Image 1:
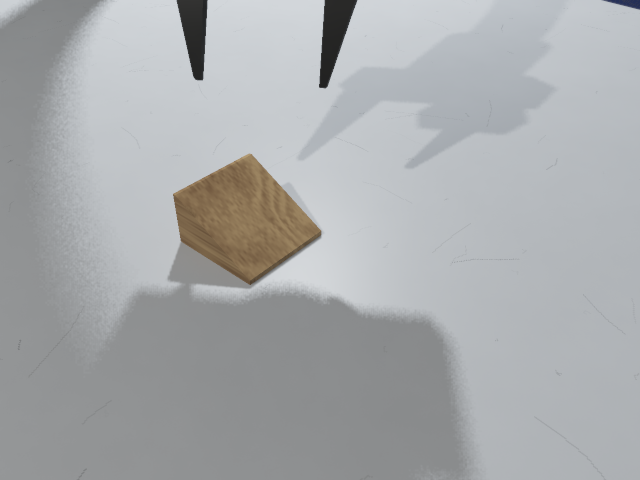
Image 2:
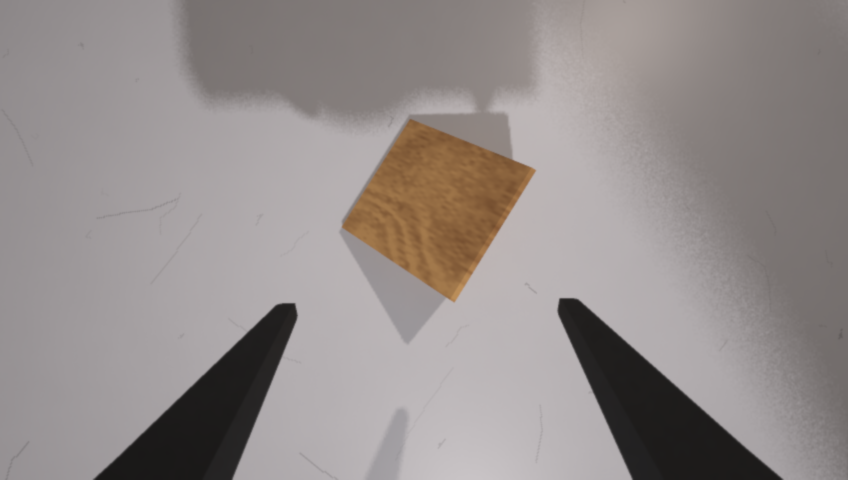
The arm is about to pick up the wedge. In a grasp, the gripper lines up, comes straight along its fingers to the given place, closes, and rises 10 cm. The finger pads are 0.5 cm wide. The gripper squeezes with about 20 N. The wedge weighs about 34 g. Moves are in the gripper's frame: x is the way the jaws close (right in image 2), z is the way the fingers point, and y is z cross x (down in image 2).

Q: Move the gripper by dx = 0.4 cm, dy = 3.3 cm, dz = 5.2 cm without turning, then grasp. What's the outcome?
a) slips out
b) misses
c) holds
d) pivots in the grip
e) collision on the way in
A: a

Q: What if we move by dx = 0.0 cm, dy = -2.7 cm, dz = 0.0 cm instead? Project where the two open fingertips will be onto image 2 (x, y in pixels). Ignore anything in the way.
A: (275, 208) and (576, 202)

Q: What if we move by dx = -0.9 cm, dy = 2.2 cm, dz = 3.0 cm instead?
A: (306, 308) and (495, 304)
